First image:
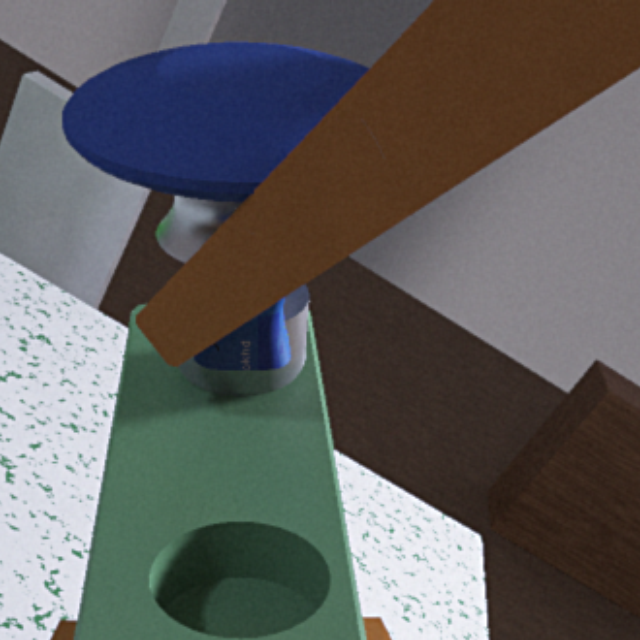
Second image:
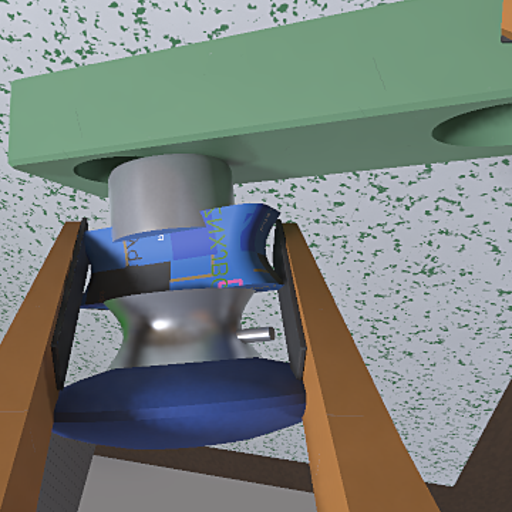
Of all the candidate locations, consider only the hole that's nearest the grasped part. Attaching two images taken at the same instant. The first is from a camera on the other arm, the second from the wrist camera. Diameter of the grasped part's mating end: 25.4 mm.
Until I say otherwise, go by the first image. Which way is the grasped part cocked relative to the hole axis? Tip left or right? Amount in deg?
0.4° left

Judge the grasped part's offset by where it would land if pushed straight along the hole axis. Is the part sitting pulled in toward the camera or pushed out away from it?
Pulled in toward the camera, 8.7 mm.

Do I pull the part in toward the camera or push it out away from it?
Push it out away from the camera, 8.7 mm.

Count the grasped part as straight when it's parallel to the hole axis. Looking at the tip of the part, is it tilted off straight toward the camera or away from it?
Away

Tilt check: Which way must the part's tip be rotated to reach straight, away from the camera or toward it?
The tip must be rotated 4.7° toward the camera.
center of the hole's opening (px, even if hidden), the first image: [234, 346]
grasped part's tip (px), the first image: [240, 361]
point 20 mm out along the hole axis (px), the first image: [234, 249]
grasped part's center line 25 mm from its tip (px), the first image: [241, 237]
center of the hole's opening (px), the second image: [135, 171]
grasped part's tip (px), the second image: [169, 171]
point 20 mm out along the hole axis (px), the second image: [134, 265]
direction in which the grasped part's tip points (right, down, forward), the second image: [-0.08, -0.97, 0.23]
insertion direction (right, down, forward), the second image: [-0.01, -0.98, 0.19]
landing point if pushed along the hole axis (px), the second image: [169, 166]
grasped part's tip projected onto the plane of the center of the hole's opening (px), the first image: [240, 366]

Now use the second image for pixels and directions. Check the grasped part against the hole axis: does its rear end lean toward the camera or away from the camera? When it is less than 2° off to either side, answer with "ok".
toward

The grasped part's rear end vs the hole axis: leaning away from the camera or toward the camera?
toward
